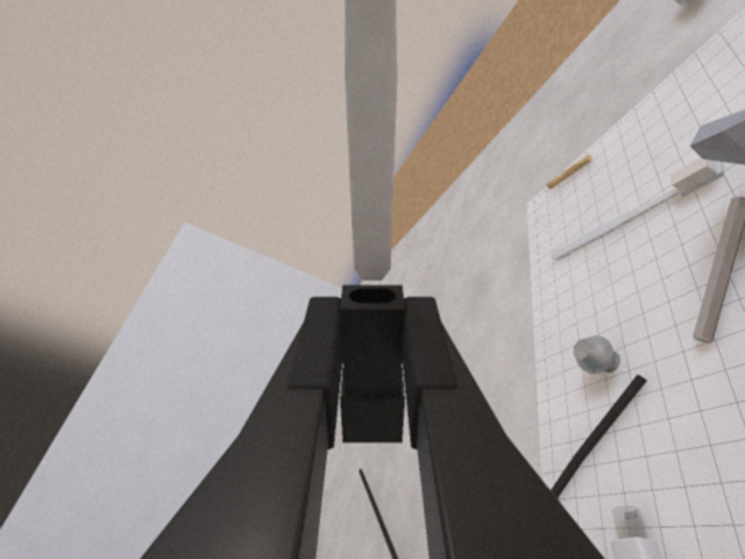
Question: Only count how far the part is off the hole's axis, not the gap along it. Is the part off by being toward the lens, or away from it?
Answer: Away from the lens, 4 mm.
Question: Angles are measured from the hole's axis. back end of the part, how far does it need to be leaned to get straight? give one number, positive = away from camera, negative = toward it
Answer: +9°
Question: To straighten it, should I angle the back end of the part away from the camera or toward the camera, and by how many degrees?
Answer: Away from the camera, 9 degrees
